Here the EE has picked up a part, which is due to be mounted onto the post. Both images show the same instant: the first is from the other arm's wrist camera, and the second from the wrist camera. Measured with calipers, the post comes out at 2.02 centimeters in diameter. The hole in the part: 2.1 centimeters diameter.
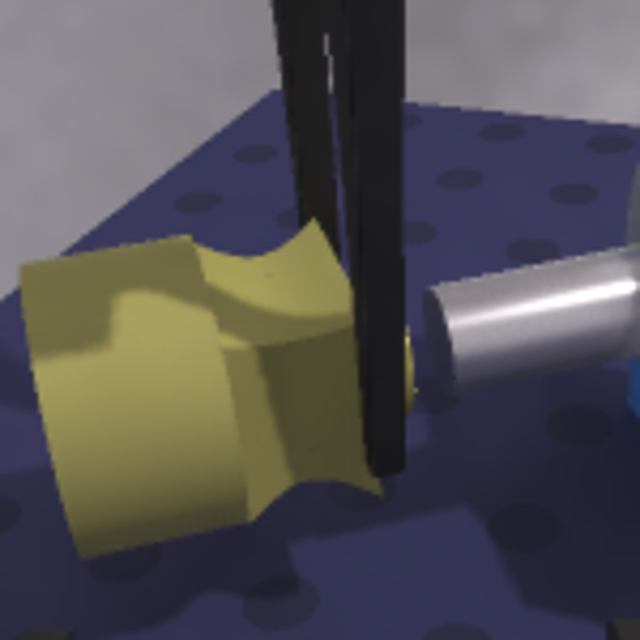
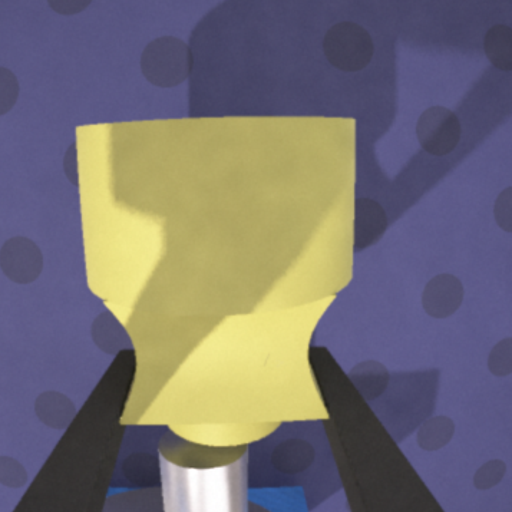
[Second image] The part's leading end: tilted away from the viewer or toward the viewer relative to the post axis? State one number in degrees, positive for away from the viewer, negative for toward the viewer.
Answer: 1
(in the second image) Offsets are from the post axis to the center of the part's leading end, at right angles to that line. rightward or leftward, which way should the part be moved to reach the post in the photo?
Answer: leftward
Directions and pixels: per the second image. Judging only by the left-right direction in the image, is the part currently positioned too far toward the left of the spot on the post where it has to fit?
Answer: No
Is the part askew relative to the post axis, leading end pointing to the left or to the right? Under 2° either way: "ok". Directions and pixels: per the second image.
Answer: ok
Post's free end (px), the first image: (438, 341)
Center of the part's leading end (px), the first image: (394, 344)
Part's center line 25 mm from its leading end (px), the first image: (261, 370)
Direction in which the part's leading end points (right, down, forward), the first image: [0.96, -0.20, 0.18]
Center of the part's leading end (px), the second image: (224, 412)
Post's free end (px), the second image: (203, 443)
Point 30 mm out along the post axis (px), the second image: (198, 319)
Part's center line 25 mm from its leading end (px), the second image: (220, 307)
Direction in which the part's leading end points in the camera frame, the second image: [0.02, 0.97, 0.26]
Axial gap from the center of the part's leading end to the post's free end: 0.007 m
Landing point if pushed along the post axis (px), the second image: (225, 438)
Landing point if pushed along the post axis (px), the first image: (431, 336)
